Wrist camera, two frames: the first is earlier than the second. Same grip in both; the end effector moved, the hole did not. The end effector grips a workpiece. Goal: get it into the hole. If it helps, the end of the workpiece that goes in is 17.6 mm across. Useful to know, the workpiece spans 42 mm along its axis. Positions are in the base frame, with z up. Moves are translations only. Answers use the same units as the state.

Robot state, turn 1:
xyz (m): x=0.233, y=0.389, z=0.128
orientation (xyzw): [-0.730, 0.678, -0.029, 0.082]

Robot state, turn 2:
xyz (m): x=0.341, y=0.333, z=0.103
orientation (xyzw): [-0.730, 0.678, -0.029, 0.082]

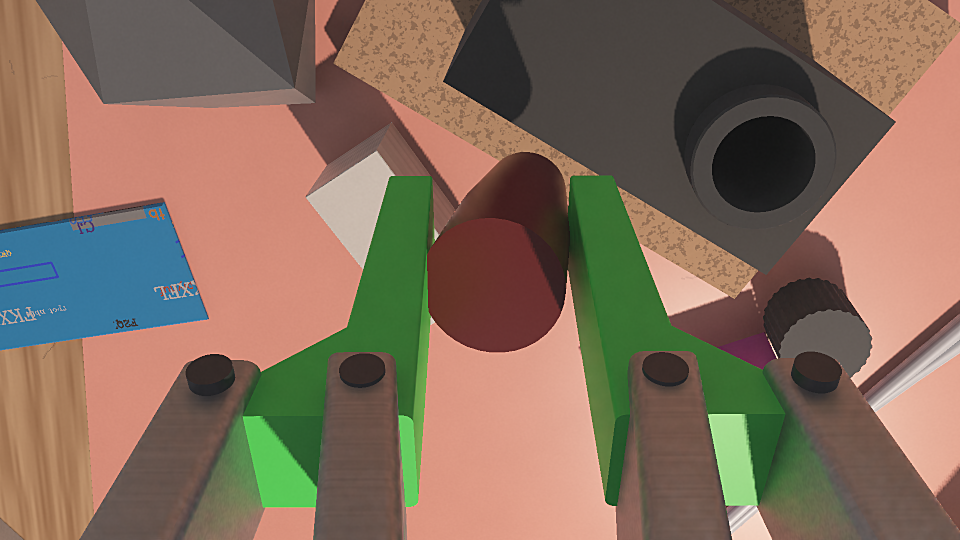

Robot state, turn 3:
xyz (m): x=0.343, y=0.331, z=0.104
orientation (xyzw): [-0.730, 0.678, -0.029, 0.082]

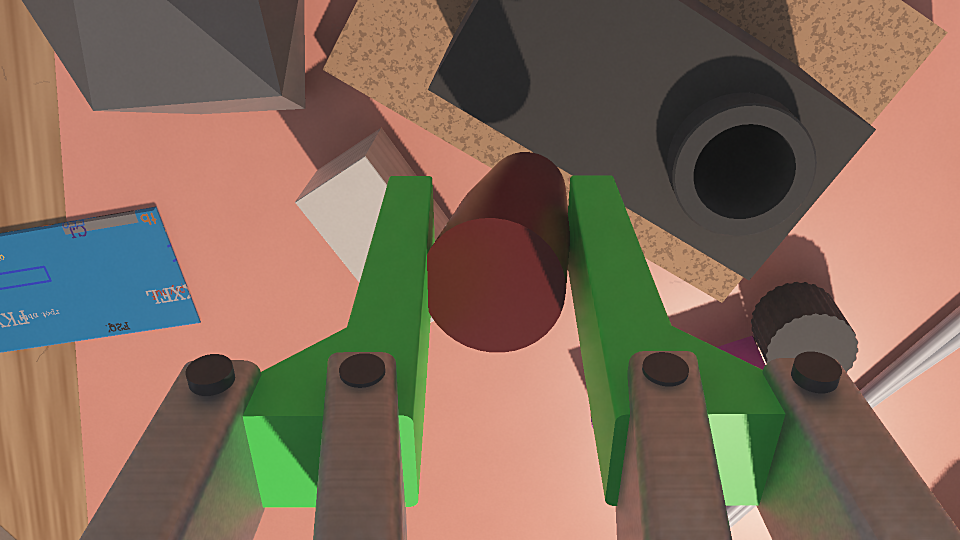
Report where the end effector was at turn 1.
x=0.233, y=0.389, z=0.128
